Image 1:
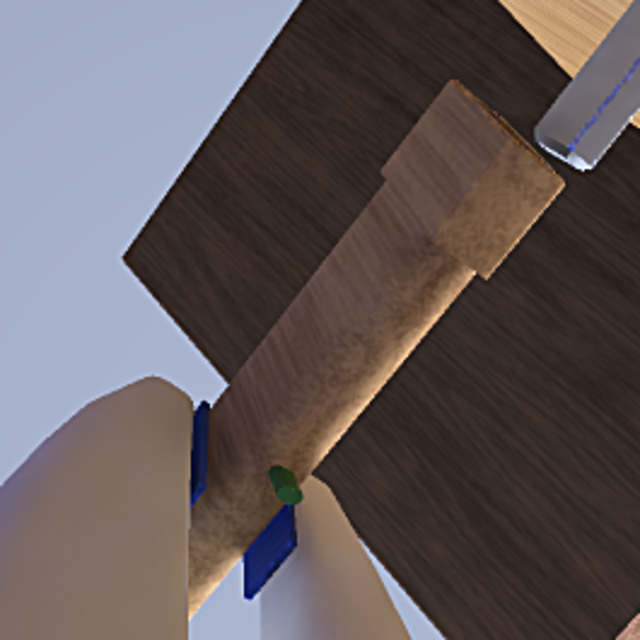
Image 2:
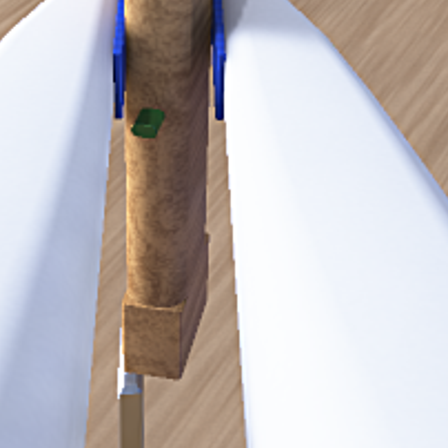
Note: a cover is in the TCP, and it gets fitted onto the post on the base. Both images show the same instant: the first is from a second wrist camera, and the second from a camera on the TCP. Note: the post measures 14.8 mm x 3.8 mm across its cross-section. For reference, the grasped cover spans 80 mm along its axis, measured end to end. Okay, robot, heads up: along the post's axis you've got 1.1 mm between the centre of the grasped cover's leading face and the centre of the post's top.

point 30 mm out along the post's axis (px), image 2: (131, 210)
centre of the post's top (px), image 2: (131, 353)
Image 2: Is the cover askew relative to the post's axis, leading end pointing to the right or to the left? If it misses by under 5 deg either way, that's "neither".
neither
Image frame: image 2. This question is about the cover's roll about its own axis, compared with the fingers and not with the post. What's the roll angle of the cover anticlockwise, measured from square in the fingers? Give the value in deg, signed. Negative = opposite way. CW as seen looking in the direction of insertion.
-13
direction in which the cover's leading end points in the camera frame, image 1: [0.62, -0.71, -0.34]
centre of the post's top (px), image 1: (556, 154)
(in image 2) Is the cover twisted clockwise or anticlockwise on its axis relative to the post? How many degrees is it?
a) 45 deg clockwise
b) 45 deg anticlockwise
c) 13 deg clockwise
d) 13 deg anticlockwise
c
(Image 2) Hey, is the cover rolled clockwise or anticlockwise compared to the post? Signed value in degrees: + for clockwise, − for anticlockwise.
+13
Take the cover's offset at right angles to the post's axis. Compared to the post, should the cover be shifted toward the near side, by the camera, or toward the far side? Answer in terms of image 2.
Toward the near side, 3 mm.
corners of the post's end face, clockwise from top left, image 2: (126, 323), (139, 323), (137, 385), (123, 385)
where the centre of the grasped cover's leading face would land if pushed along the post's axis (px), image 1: (513, 120)
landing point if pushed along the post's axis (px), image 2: (166, 339)
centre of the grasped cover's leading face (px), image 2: (166, 334)
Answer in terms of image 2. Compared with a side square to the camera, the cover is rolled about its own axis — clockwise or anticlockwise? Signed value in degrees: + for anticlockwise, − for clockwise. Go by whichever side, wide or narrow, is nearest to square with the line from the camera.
-13
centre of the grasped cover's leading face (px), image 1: (507, 128)
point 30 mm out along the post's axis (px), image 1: (393, 362)
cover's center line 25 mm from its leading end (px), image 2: (167, 207)
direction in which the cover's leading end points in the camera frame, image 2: [-0.06, 0.87, 0.49]
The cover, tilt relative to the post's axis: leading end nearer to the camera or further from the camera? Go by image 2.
nearer
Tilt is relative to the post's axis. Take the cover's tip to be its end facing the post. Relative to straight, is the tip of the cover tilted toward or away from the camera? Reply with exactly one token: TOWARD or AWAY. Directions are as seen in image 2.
TOWARD
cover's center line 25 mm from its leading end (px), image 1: (372, 298)
